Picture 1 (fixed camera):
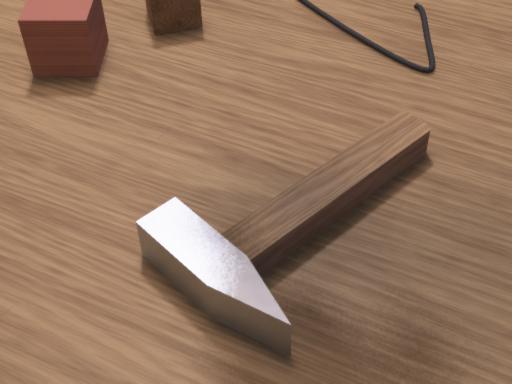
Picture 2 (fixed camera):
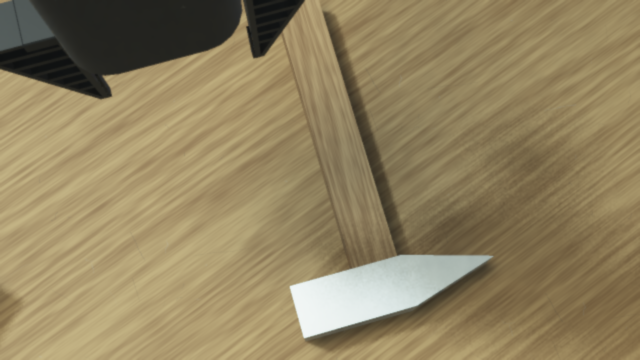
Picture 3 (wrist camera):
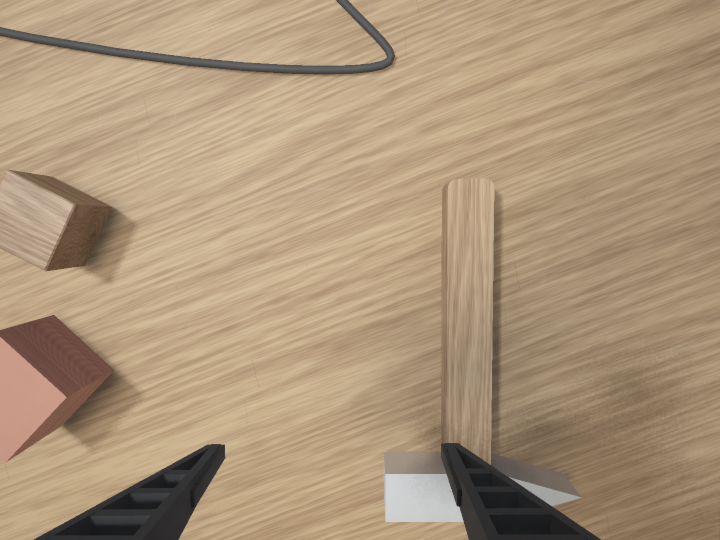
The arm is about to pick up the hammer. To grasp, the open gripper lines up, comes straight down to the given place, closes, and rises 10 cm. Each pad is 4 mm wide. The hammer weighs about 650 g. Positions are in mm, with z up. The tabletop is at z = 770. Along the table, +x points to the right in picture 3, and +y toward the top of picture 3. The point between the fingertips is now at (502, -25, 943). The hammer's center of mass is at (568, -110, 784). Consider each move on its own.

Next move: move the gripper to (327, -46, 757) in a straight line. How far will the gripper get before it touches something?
About 179 mm

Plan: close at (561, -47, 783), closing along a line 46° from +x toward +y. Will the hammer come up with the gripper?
No
